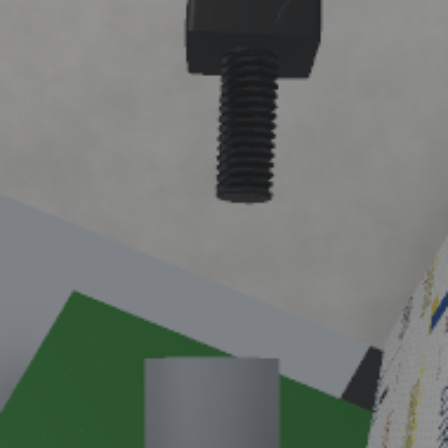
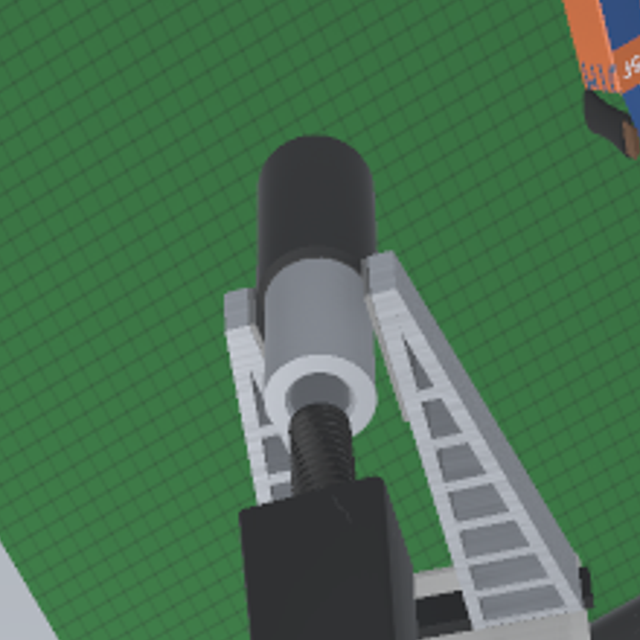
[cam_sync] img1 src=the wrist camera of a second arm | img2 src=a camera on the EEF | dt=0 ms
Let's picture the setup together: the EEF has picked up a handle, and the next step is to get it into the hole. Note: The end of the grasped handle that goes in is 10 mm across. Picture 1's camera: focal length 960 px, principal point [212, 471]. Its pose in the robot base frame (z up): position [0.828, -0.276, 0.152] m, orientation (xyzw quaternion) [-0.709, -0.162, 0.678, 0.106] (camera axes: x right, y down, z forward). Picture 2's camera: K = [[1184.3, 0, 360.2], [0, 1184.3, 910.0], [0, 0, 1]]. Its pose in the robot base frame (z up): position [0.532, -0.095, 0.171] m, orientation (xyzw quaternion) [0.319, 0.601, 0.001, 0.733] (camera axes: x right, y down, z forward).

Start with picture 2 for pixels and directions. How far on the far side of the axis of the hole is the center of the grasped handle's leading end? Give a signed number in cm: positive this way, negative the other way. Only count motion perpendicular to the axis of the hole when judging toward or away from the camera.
-2.08

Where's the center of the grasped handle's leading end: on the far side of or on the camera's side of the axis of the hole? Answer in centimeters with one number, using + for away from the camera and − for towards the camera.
-2.08

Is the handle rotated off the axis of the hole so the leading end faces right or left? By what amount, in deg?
left, 2.6°
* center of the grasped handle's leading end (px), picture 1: [243, 198]
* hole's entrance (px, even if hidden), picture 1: [212, 359]
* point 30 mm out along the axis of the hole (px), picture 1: [212, 154]
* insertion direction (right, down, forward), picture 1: [0.00, 1.00, 0.09]
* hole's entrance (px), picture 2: [320, 401]
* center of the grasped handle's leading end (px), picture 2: [319, 426]
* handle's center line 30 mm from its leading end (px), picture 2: [331, 580]
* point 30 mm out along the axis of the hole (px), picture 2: [322, 531]
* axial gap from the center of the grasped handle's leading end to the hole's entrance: 2.76 cm
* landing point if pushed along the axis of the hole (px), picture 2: [317, 300]
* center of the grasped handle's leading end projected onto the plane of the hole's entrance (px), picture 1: [243, 362]
